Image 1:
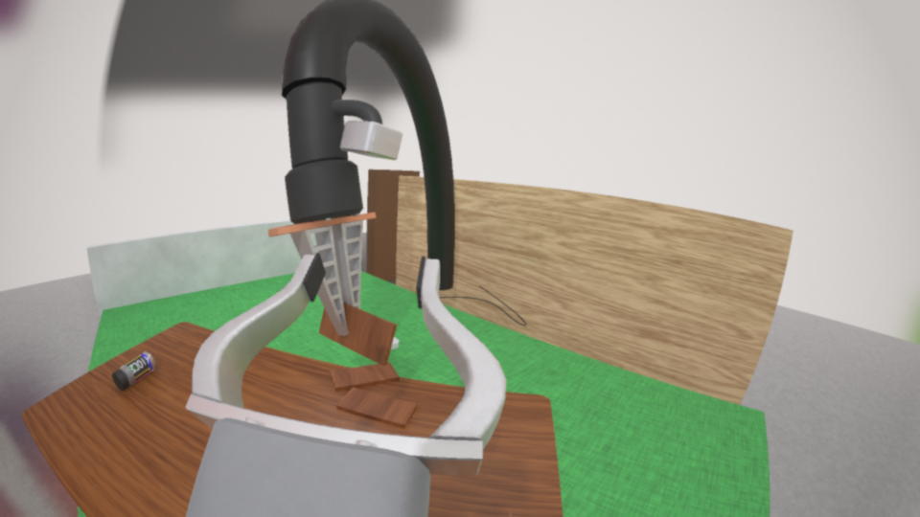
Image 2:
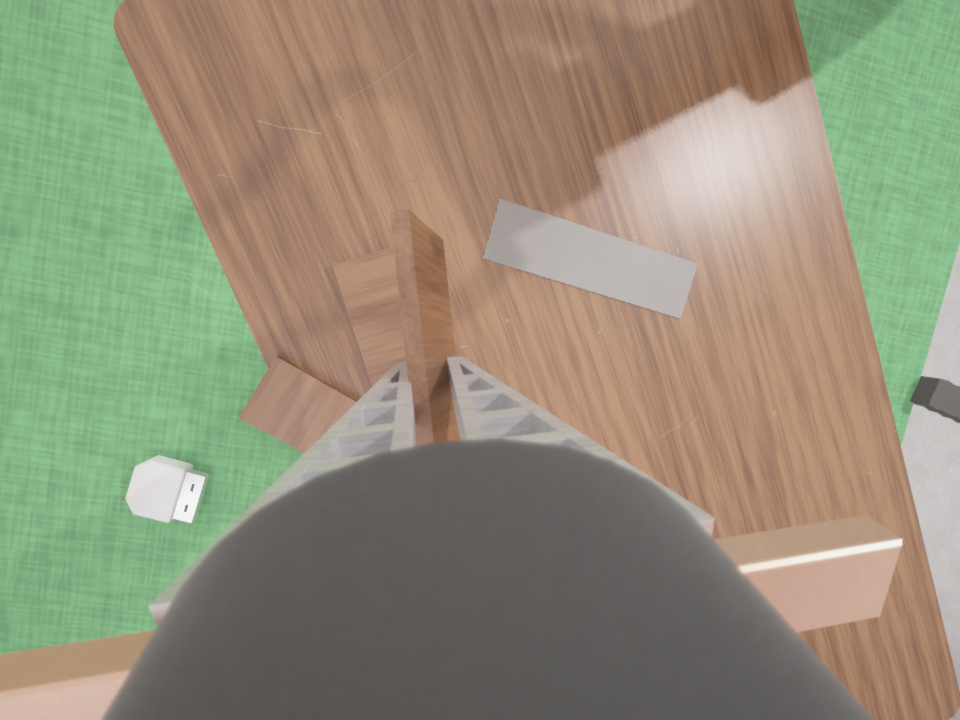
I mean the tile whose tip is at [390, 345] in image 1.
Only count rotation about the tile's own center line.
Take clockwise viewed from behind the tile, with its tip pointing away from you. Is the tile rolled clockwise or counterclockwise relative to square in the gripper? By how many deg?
Counterclockwise, 17°
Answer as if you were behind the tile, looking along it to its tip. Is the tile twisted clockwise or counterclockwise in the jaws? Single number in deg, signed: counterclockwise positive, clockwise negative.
17
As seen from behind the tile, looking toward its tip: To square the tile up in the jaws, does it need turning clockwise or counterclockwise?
Clockwise
